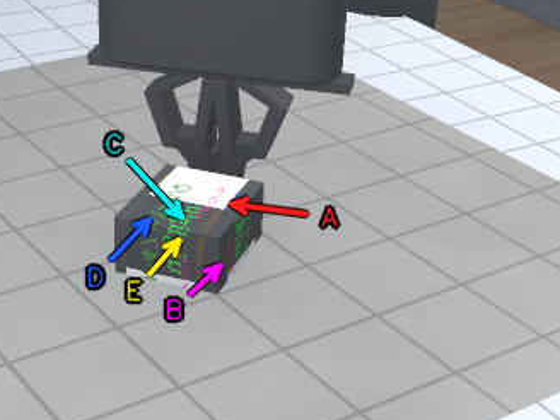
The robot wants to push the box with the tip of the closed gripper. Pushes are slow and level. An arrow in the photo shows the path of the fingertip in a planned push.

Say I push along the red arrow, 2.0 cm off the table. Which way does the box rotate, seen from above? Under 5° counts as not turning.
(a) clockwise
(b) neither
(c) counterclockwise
c
